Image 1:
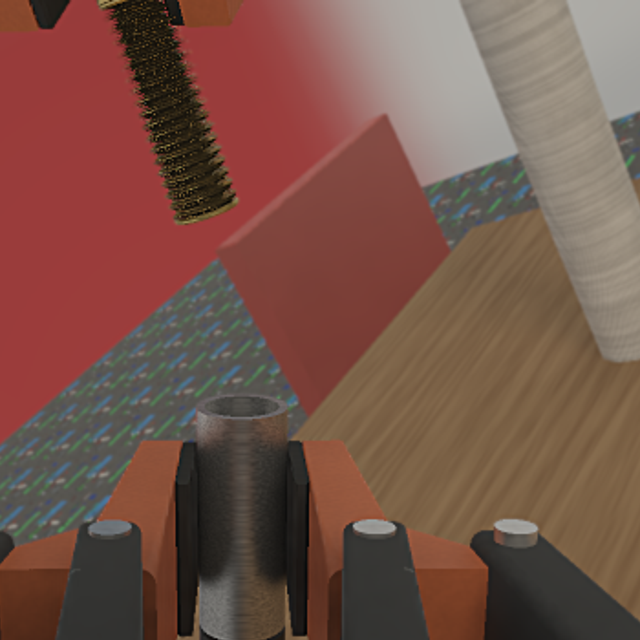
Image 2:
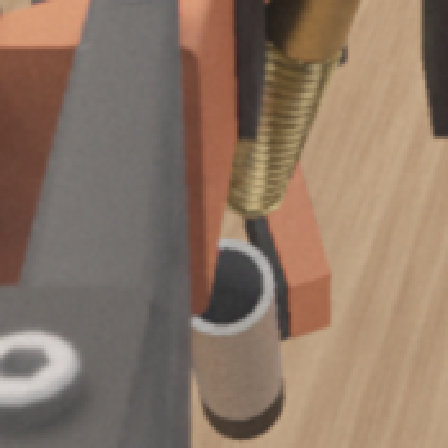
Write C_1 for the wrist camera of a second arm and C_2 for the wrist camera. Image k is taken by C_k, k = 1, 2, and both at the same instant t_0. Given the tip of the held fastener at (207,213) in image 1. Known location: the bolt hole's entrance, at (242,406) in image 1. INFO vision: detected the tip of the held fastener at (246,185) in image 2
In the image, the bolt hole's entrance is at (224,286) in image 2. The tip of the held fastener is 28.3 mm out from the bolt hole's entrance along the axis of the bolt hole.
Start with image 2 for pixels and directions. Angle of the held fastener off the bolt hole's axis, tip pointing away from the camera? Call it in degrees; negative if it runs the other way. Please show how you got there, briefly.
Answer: Tip at (246,185)
30 mm back along its center line: (305,24)
If it were straight, that would be at (230,60)
The difference has a component of 31.1 px away from the camera
At about 7.85 px/mm, that's 31.1 / 7.85 = 4.0 mm
Its tail end leans asin(4.0 / 30) = 8° that way, so its tip points toward the camera
Final answer: -8
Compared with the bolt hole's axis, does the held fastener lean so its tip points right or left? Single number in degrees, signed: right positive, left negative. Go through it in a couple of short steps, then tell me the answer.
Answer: Tip at (246,185)
30 mm back along its center line: (305,24)
If it were straight, that would be at (230,60)
The difference has a component of 80.7 px right
At about 9.16 px/mm, that's 80.7 / 9.16 = 8.8 mm
Its tail end leans asin(8.8 / 30) = 17° that way, so its tip points left
Final answer: -17
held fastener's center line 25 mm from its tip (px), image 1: (146,31)
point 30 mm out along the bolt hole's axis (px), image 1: (241,200)
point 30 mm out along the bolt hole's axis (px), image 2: (207,189)
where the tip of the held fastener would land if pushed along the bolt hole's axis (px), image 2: (257,276)
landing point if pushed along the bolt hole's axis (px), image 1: (209,405)
